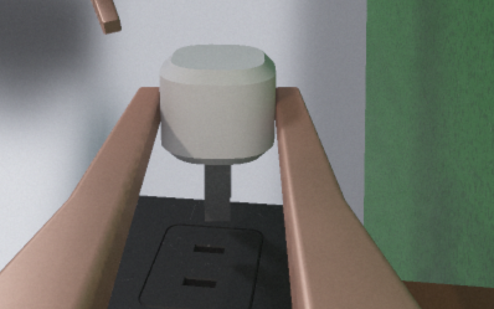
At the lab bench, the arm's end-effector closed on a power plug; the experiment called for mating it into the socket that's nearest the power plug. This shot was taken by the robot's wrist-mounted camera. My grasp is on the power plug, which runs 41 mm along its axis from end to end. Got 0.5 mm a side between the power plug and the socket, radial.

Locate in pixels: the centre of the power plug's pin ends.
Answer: (218, 209)
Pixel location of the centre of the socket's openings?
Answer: (205, 264)
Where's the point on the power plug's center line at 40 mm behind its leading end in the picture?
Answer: (218, 59)
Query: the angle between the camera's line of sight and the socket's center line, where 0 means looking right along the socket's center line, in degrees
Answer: 53°
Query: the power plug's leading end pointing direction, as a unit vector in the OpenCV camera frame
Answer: [-0.01, 0.96, 0.26]
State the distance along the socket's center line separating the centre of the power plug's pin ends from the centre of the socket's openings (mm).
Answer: 6.7 mm
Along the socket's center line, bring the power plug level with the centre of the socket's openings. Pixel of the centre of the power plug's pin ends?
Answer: (218, 230)
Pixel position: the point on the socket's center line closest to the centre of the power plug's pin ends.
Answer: (204, 241)
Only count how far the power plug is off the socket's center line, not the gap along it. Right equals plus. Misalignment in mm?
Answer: 3.6 mm
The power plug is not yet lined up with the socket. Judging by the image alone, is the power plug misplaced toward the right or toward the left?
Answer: Toward the right
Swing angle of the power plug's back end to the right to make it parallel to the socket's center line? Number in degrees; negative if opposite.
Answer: -1
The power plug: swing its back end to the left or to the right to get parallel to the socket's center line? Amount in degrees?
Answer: Left, 1°
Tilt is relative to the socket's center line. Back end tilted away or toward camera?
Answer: away
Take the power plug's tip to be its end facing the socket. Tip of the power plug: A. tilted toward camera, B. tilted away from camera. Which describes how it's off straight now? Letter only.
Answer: A
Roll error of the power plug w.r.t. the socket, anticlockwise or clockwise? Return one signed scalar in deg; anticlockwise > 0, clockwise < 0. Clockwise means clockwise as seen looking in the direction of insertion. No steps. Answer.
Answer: 7
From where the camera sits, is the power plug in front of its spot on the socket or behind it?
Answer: behind
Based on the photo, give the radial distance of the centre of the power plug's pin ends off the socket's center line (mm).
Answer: 14.2 mm
